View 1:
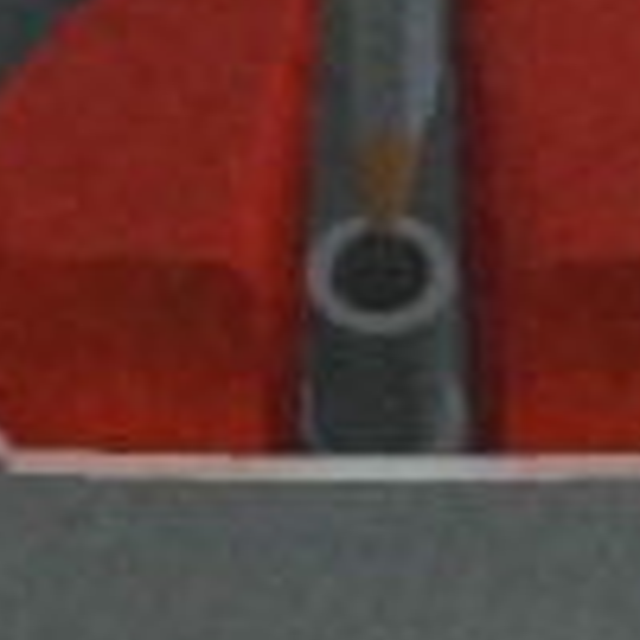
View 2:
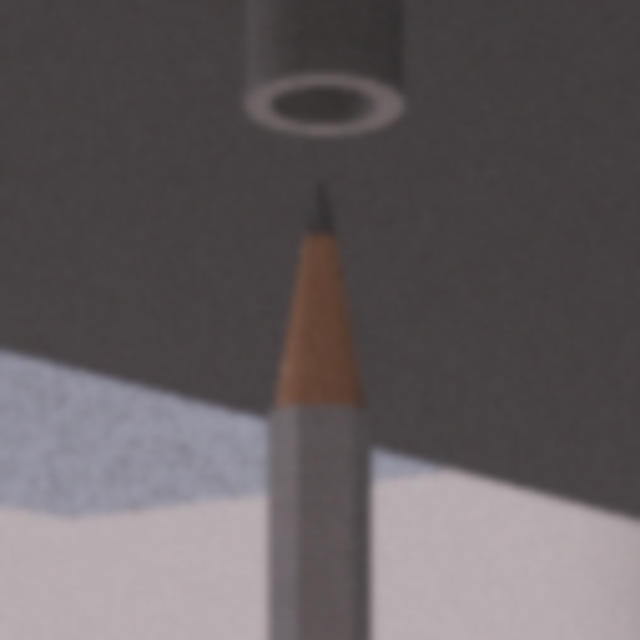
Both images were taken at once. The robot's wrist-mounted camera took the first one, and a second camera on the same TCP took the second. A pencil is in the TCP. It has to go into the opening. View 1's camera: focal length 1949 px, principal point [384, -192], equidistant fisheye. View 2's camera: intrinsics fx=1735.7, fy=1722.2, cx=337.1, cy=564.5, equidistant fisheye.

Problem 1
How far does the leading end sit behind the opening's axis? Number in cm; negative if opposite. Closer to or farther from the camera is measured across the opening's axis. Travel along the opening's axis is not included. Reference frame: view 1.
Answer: -0.67
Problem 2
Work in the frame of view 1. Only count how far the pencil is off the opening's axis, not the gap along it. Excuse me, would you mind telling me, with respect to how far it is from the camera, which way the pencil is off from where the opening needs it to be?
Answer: Too near the camera
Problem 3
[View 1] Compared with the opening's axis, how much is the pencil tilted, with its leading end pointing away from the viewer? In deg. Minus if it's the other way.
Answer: -3
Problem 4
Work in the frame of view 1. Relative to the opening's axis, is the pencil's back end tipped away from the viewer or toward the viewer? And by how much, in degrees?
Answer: away, 3°
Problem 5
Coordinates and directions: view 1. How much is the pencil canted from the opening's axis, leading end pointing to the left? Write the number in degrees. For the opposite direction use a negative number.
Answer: 0
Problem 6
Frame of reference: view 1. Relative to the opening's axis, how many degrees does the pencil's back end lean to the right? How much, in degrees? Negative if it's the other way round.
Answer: 0
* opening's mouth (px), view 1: [380, 271]
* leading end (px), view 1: [383, 259]
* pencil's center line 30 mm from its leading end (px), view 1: [383, 61]
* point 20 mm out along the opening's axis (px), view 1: [380, 161]
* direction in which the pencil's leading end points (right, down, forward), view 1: [0.00, 0.80, 0.60]
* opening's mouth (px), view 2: [324, 106]
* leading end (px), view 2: [321, 183]
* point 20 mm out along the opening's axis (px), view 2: [324, 280]
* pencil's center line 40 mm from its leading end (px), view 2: [320, 571]
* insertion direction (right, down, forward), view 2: [0.00, -0.99, 0.13]
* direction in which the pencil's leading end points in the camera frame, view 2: [0.00, -1.00, 0.07]
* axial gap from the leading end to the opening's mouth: 1.15 cm
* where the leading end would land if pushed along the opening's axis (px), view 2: [321, 81]
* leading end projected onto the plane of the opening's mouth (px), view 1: [383, 319]
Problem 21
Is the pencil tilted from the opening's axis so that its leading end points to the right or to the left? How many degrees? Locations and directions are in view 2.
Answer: 0°
